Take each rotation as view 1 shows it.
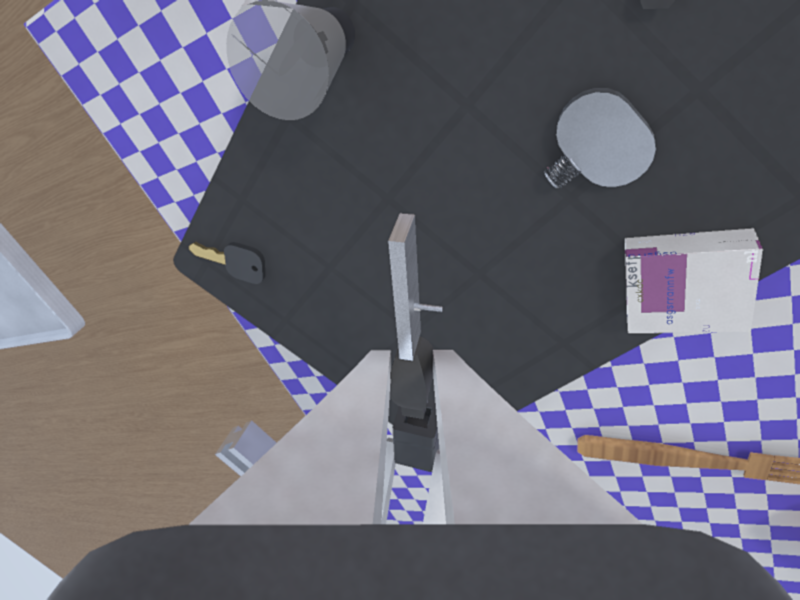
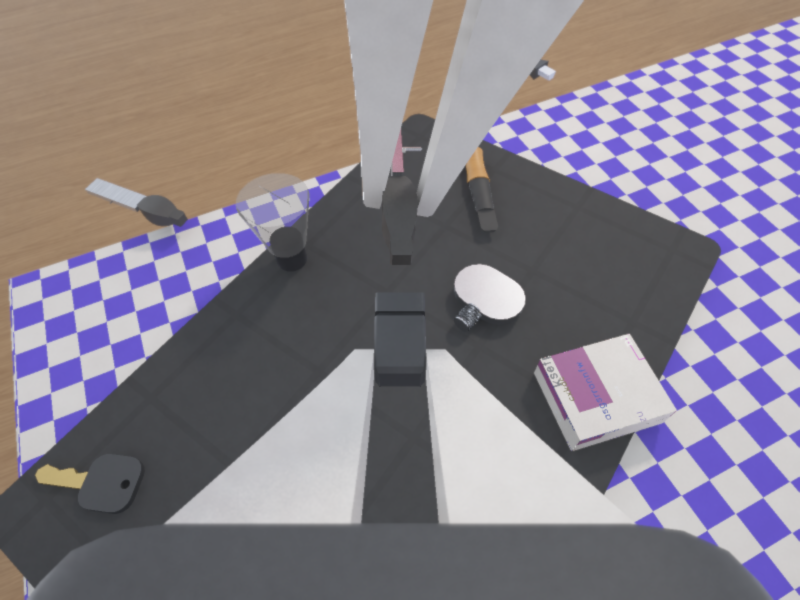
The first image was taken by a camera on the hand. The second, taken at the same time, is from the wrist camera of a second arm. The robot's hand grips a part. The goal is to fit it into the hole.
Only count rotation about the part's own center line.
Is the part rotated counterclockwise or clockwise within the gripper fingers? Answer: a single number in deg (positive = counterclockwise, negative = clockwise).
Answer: -13

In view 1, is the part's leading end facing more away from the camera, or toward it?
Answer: away

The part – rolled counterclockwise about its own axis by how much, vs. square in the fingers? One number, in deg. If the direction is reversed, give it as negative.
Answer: -13
